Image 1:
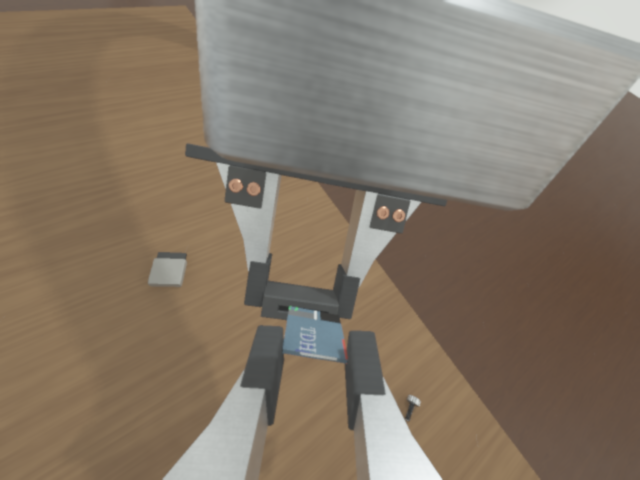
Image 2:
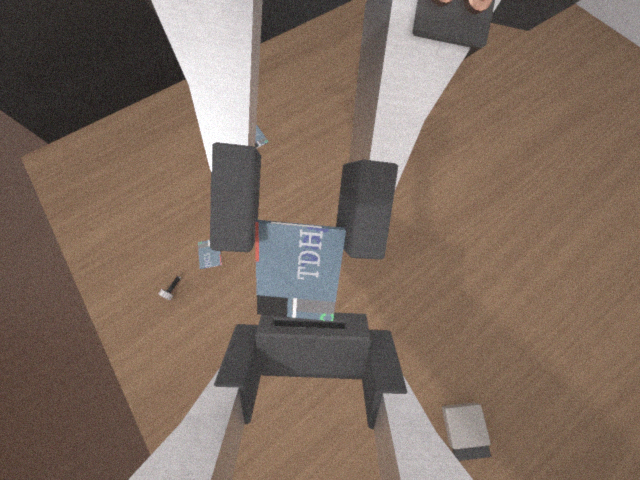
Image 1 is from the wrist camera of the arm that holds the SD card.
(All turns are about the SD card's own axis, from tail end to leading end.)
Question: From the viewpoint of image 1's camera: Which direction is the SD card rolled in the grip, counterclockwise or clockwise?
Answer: Clockwise
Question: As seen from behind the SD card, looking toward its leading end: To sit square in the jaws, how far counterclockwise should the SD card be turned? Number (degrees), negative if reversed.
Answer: 9
